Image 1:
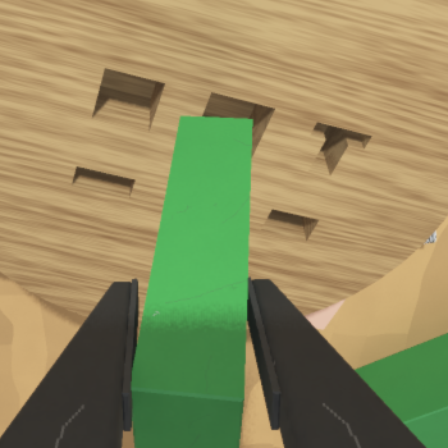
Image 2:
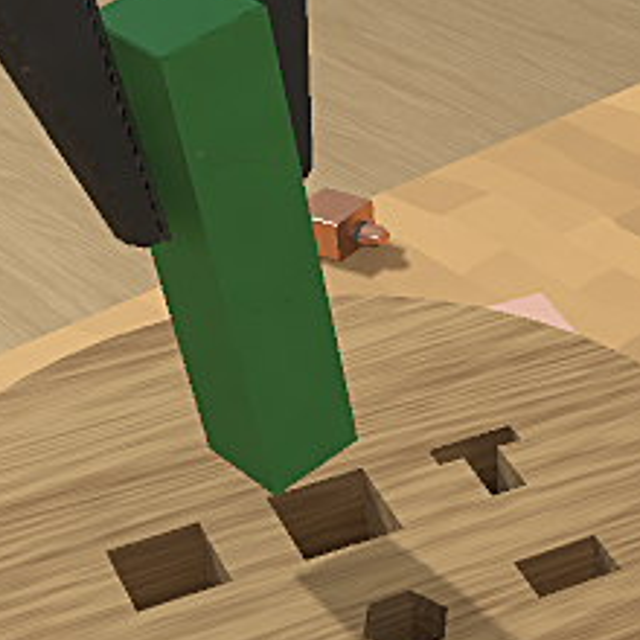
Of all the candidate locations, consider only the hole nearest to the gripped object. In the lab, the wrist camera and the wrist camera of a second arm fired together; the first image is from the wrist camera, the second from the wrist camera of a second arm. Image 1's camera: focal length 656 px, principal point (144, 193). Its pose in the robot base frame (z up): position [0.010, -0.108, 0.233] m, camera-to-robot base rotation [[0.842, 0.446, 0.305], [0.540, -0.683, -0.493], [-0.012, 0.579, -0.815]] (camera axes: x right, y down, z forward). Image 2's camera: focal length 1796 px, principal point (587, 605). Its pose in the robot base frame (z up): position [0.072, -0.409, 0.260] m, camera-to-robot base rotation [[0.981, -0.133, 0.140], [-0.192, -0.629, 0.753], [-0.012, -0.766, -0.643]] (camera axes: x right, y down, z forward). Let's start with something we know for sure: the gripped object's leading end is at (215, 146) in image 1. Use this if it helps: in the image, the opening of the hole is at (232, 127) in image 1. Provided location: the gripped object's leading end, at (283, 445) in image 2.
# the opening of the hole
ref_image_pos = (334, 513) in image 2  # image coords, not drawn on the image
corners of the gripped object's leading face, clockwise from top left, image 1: (180, 114), (252, 118), (248, 175), (180, 171)
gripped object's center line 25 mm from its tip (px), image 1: (208, 212)
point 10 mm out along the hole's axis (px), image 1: (234, 150)
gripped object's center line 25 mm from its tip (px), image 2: (252, 321)
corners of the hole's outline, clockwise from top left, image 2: (265, 497), (361, 467), (404, 528), (305, 561)
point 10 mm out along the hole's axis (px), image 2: (330, 466)
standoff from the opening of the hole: 15 mm
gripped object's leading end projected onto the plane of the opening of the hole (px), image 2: (291, 514)
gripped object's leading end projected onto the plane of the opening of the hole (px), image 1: (212, 112)

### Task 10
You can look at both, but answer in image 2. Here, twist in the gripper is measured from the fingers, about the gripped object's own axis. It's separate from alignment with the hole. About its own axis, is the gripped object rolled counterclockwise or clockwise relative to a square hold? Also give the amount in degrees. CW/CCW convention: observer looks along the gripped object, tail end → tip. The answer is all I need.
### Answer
0.1 degrees clockwise

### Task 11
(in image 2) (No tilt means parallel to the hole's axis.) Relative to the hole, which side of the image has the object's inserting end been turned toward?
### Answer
Right

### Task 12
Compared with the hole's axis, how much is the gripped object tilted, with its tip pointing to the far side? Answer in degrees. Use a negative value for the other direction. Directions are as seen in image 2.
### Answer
2.4

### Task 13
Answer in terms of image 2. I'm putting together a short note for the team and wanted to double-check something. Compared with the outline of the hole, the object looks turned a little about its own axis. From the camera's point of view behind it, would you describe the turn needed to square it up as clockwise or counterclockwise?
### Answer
Clockwise

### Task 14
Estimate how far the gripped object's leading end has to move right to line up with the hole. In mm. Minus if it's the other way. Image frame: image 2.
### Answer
7

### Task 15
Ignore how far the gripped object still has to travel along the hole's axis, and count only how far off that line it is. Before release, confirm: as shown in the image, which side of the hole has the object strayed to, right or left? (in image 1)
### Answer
Left

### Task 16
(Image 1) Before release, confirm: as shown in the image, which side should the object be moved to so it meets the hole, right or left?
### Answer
Right
